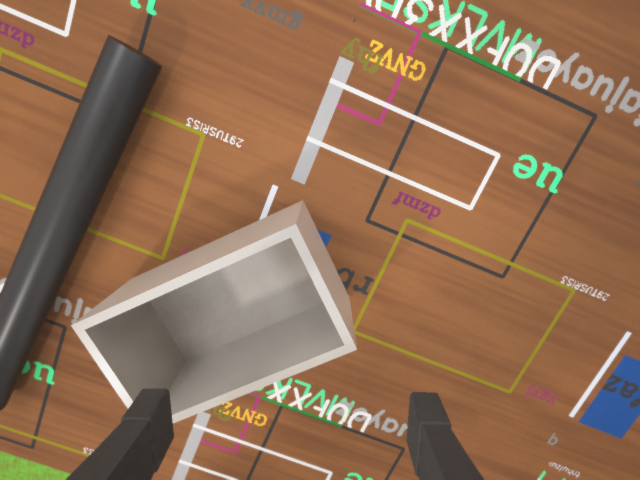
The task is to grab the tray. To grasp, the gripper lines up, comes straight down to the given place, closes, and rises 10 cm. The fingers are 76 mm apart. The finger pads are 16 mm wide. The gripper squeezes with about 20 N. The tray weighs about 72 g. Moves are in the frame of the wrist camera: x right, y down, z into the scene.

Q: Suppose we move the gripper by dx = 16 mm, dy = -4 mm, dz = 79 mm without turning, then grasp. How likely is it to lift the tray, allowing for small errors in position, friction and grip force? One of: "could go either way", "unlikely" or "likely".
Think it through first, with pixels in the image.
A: Open fingertips: (258, 340) and (404, 342)
Their height above the table: 14 mm
Way in: a finger hits the tray at (224, 393).
Answer: unlikely
